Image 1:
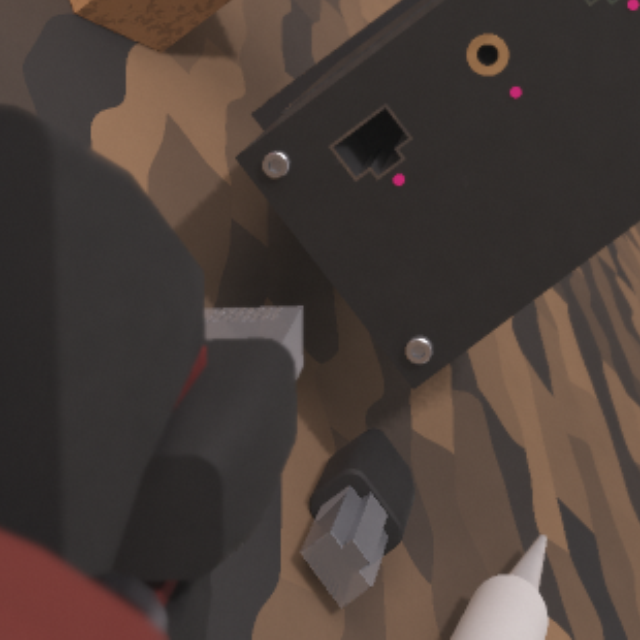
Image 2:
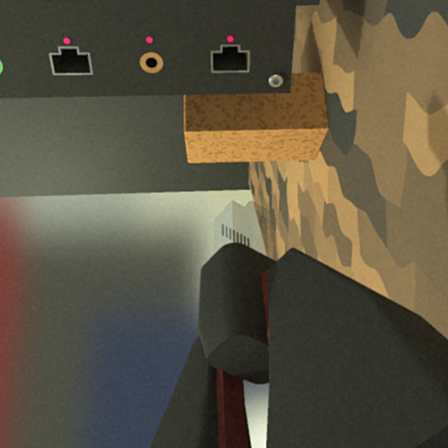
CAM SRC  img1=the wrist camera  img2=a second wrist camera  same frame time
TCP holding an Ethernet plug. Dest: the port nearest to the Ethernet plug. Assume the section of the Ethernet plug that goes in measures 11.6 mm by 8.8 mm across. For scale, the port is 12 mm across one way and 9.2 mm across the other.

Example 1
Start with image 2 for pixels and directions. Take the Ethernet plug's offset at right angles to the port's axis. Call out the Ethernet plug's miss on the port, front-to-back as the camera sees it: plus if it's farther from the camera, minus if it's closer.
-1.1 mm
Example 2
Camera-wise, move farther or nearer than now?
Farther
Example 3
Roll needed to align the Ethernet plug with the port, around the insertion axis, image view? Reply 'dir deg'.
ccw 36
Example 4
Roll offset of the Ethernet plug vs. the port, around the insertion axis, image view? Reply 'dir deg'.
cw 36
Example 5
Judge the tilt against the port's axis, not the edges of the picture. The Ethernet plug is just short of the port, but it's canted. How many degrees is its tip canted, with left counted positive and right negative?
-2°
